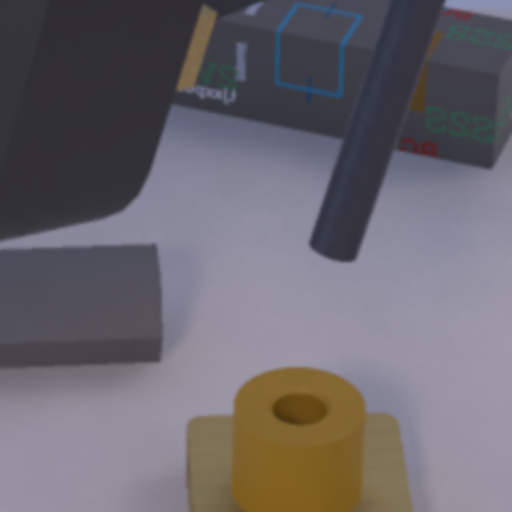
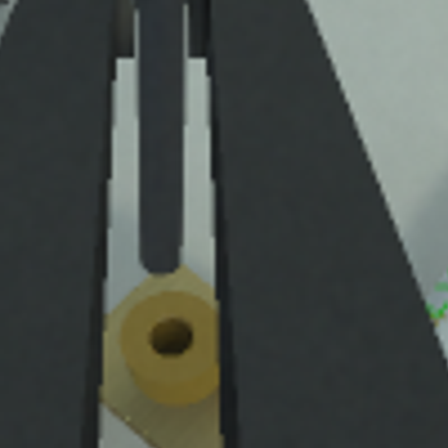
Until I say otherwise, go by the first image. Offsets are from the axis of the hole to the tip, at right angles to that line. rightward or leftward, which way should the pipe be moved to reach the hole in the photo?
leftward

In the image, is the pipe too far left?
No

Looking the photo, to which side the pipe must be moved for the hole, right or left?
Left

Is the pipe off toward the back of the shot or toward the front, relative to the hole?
Toward the back

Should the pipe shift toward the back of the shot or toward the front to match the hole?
Toward the front

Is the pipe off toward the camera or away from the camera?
away from the camera

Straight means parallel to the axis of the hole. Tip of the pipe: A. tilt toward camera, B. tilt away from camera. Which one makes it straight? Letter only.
B

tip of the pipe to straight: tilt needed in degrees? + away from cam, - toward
+9°

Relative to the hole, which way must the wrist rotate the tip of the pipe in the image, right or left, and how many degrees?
Right, 15 degrees

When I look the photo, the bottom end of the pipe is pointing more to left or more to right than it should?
left

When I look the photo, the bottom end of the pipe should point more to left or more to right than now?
right
